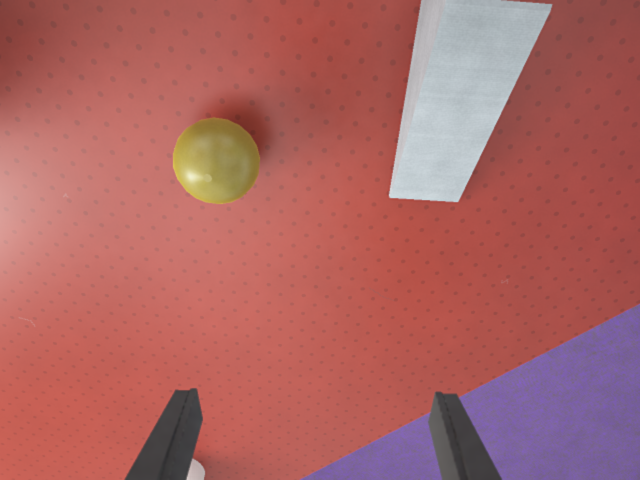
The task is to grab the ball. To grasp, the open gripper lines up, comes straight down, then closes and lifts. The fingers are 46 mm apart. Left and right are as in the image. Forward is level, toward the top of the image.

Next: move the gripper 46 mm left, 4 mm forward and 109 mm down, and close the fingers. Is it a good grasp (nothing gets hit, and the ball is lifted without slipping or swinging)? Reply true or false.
false

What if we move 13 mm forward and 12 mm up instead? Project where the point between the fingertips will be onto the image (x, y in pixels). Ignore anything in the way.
(314, 414)

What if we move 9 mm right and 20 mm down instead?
(355, 334)

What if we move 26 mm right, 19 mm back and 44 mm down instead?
(401, 325)

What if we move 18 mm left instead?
(224, 404)

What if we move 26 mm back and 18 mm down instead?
(317, 410)

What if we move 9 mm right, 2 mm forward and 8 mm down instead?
(356, 366)

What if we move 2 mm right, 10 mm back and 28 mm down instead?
(326, 342)
